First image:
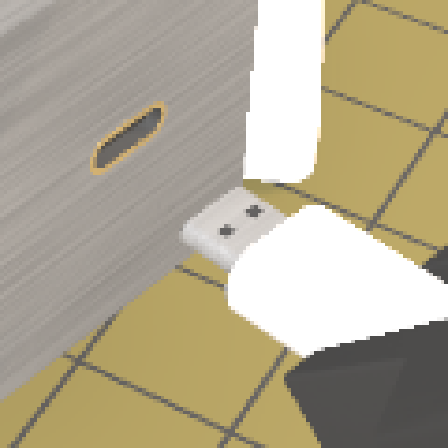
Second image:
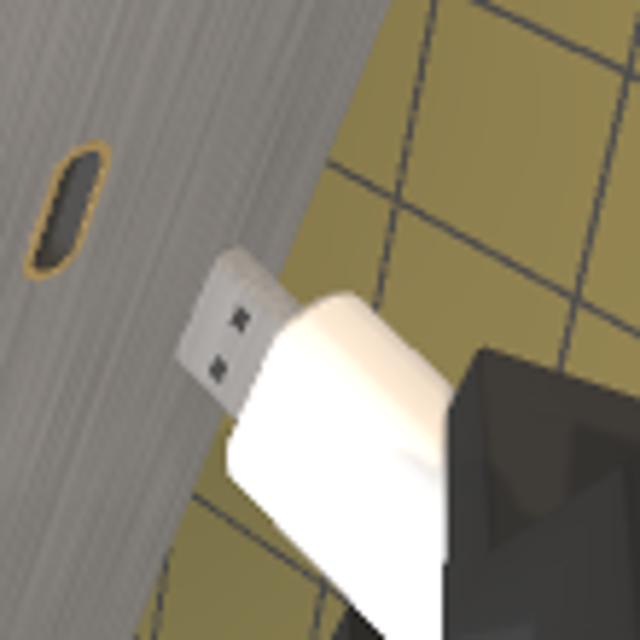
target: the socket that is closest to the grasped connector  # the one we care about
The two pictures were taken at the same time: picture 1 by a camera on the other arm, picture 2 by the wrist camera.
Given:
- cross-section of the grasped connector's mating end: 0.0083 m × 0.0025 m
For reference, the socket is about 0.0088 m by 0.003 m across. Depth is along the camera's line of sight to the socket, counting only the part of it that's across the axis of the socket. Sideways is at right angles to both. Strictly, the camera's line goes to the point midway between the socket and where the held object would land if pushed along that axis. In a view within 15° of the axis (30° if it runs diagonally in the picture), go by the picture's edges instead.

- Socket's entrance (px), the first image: (128, 137)
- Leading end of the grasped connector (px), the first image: (209, 212)
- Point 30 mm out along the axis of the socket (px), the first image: (404, 320)
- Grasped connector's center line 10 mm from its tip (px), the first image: (300, 272)
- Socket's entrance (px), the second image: (67, 211)
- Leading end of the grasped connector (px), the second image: (207, 302)
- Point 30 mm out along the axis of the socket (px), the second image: (423, 565)
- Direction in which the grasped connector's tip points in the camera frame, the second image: [-0.67, -0.61, 0.42]
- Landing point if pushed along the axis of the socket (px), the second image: (103, 200)
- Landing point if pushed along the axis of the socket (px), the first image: (128, 158)
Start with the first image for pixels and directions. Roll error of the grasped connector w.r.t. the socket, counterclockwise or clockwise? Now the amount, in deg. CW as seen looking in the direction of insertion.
2° clockwise
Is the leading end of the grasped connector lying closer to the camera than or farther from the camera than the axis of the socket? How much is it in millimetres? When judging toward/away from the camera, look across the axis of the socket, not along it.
2.1 mm farther
